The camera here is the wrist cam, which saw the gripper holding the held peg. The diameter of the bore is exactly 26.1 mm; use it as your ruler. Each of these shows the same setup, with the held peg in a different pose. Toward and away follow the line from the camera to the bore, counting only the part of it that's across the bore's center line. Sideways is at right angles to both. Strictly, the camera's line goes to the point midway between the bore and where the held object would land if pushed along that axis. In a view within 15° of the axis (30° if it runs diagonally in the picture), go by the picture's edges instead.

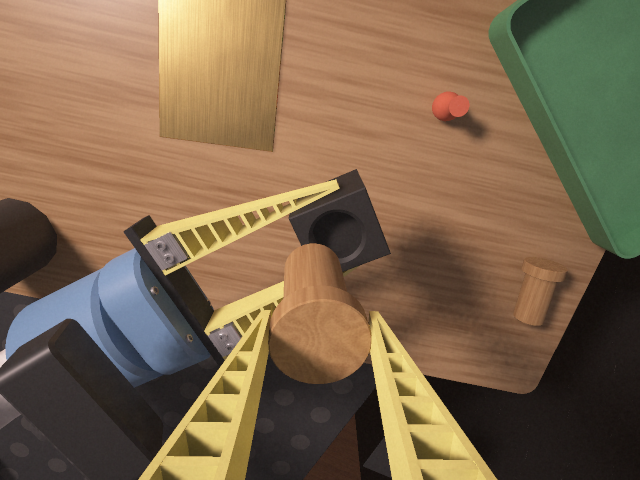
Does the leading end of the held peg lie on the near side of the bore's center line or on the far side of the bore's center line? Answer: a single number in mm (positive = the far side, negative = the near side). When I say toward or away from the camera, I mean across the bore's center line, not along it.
5
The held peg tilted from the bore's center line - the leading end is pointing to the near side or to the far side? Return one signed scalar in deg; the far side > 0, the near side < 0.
-2
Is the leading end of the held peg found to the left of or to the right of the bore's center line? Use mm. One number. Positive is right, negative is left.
-13
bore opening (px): (337, 237)

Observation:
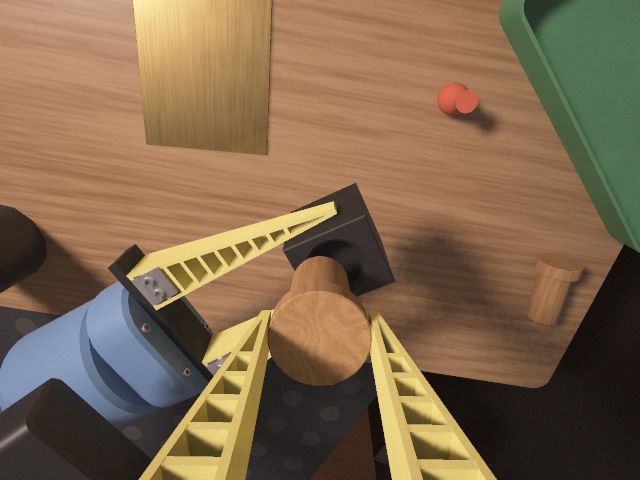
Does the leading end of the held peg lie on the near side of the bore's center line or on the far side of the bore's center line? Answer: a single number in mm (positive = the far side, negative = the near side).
3
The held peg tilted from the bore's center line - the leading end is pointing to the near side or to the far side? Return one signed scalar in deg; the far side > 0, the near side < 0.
11
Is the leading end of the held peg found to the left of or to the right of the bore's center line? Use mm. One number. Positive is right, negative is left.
-8
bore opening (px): (336, 267)

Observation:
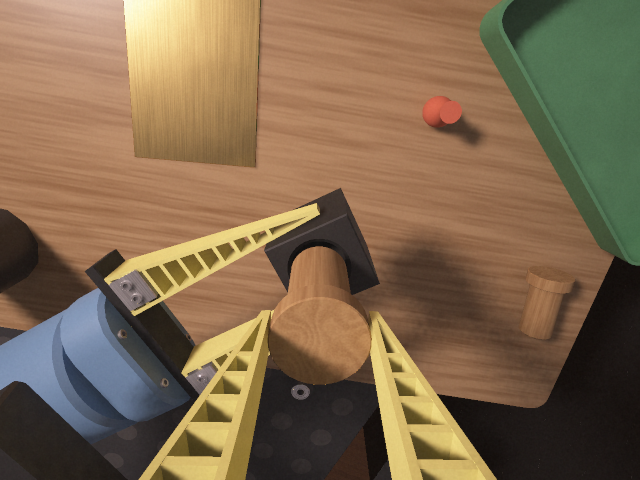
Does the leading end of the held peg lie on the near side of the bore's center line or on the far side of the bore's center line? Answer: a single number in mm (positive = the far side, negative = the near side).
0
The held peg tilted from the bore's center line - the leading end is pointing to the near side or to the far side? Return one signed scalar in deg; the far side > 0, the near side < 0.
0
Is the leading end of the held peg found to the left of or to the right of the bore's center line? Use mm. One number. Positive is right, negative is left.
0
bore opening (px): (319, 268)

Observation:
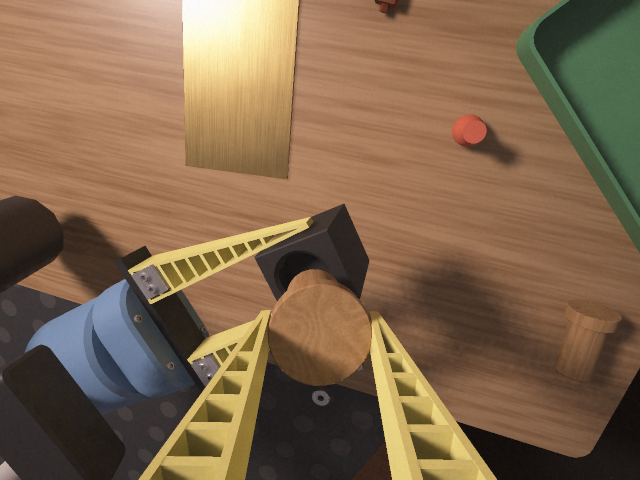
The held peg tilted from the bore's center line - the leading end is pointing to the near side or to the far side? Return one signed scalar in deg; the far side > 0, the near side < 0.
19
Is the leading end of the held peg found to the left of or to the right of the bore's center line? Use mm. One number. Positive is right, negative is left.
9
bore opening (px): (302, 278)

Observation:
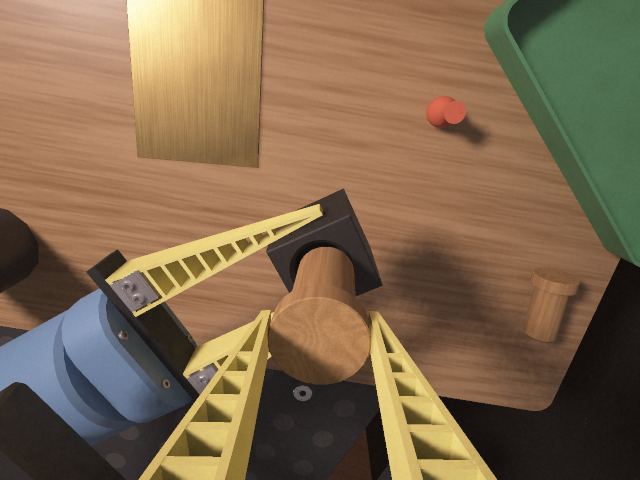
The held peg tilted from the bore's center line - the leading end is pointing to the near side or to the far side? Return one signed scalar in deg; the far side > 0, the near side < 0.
0
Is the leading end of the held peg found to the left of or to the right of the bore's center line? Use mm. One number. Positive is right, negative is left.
2
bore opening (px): (321, 270)

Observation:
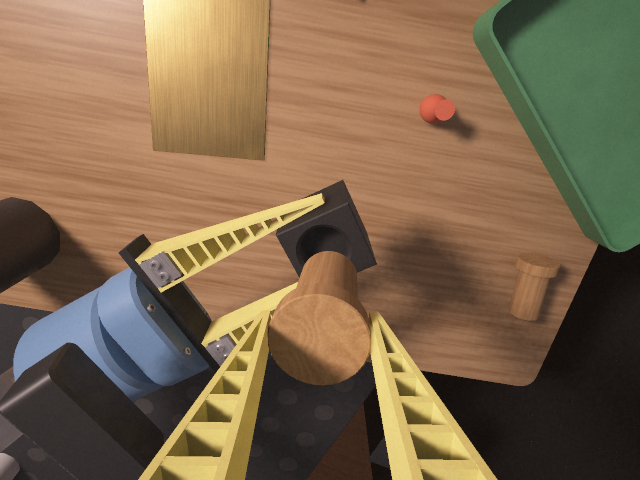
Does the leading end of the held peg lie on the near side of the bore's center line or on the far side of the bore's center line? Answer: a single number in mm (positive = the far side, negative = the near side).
0
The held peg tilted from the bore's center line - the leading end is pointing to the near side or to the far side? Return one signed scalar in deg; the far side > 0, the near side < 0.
5
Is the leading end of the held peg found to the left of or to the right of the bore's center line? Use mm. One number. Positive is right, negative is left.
2
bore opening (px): (323, 250)

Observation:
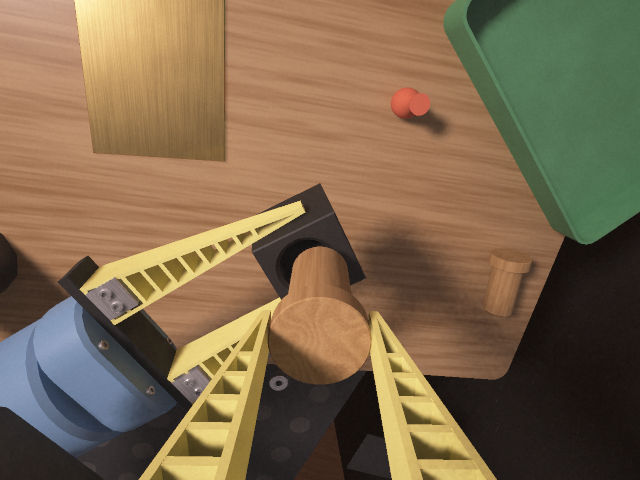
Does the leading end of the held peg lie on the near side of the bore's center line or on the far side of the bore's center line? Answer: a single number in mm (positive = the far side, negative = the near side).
1
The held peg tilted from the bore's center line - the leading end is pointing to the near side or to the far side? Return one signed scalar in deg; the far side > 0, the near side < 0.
4
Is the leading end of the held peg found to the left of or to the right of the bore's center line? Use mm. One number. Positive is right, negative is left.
5
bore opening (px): (307, 266)

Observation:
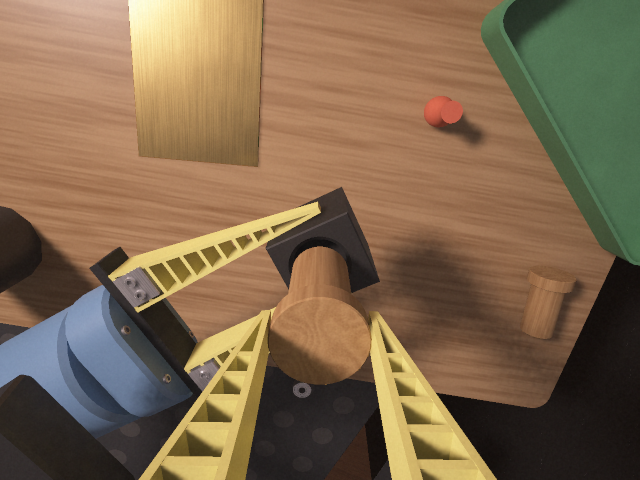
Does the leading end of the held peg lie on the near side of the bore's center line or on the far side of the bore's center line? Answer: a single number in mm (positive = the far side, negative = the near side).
0
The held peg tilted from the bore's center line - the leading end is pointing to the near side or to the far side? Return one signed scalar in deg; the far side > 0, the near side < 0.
0
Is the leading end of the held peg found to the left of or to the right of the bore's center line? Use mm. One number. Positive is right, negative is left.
0
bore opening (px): (320, 266)
